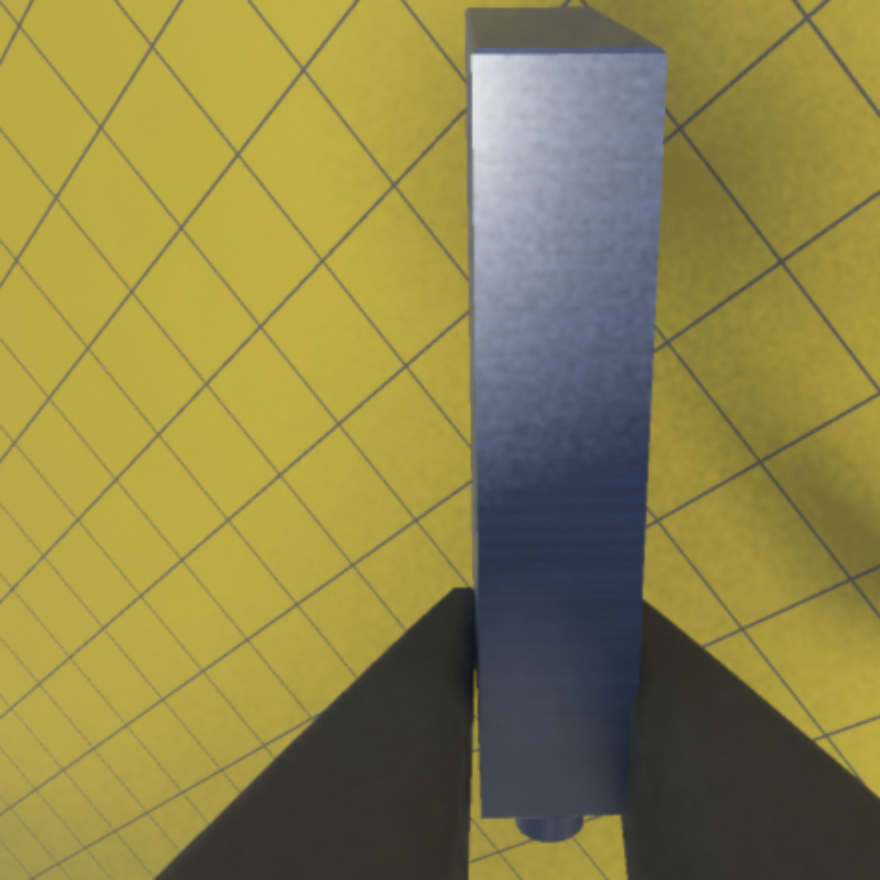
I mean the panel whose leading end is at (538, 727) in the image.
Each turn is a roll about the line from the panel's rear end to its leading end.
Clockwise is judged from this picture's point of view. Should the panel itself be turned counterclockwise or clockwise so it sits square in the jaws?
clockwise

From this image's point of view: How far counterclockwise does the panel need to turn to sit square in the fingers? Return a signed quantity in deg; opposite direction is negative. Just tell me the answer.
-2

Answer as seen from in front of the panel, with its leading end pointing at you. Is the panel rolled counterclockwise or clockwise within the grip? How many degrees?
clockwise, 2°

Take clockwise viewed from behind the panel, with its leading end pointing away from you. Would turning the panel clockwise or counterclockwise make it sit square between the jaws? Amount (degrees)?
clockwise, 2°
